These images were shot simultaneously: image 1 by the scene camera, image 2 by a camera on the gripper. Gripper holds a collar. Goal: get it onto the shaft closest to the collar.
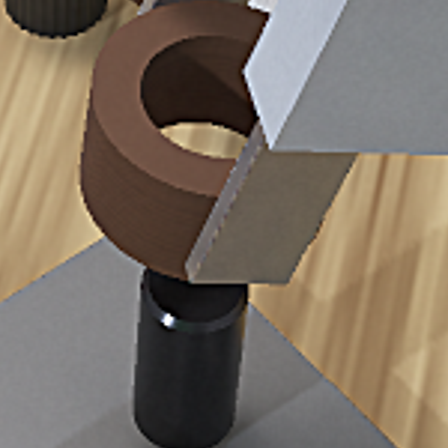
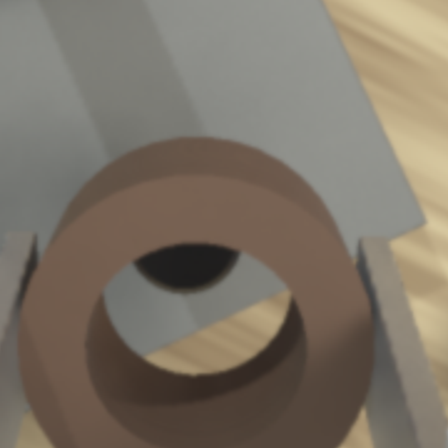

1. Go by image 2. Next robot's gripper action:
Tilt the collar's rear end 4° up in the image, pivoting on its leading end. Then slide it straight on.
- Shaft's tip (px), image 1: (195, 283)
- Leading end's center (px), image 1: (203, 182)
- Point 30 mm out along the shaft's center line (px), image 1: (206, 165)
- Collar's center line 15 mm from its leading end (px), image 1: (215, 119)
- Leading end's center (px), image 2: (197, 284)
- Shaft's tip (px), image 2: (184, 239)
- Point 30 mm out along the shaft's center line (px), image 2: (180, 297)
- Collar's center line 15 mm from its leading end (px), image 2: (196, 330)
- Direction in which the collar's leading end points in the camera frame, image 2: [0.00, -0.15, 0.99]
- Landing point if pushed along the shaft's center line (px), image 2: (197, 241)
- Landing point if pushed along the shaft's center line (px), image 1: (194, 273)
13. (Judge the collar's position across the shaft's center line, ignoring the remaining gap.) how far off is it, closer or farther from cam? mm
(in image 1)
farther, 1.9 mm
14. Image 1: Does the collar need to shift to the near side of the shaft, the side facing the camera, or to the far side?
near
